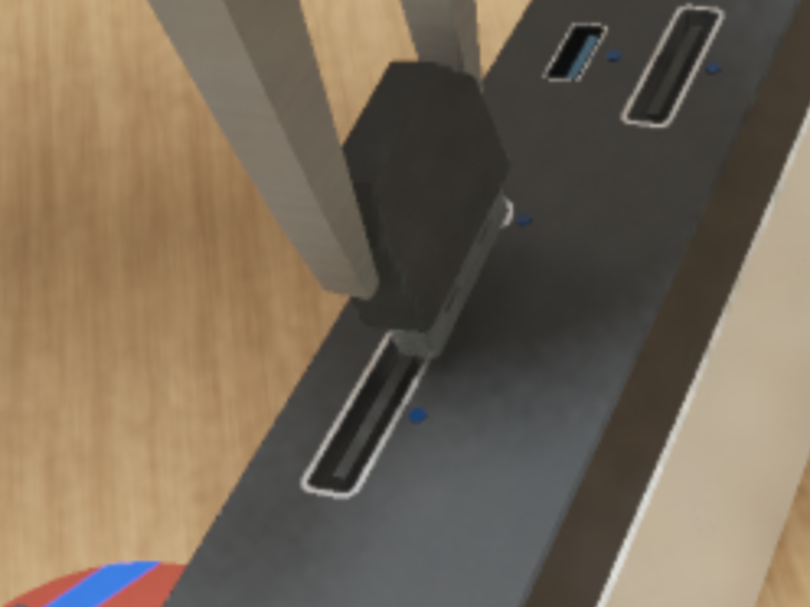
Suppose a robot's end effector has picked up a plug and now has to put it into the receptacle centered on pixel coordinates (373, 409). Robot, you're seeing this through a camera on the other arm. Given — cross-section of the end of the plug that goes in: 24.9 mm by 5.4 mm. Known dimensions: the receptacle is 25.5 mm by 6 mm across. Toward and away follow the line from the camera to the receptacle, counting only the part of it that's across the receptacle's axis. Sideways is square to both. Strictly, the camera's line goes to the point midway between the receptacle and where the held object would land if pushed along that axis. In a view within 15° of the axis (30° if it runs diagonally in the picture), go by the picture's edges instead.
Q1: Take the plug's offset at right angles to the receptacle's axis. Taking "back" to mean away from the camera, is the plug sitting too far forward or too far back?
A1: too far back

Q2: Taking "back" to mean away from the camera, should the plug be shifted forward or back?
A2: forward

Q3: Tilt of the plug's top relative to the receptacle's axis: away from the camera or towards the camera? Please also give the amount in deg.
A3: 1.5 deg towards

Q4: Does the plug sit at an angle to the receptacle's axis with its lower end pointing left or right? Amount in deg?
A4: 6.3 deg right

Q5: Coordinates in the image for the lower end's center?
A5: [456, 279]

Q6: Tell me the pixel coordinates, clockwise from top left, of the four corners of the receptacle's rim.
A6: [394, 329], [438, 336], [350, 495], [303, 486]

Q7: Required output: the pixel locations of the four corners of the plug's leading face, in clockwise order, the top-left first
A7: [473, 205], [511, 208], [438, 359], [398, 355]

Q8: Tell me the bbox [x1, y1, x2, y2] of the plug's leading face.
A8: [398, 205, 511, 359]

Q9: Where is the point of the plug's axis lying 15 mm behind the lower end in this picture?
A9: [419, 198]

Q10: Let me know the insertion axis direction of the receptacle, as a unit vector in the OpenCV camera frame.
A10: [0.06, 0.72, 0.69]

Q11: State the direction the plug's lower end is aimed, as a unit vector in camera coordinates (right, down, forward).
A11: [0.15, 0.67, 0.73]

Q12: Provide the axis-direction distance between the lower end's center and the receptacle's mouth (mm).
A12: 3.1

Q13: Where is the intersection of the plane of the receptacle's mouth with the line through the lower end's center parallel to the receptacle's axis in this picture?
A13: [461, 297]

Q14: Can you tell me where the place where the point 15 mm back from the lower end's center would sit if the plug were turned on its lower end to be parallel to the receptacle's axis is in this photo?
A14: [431, 192]
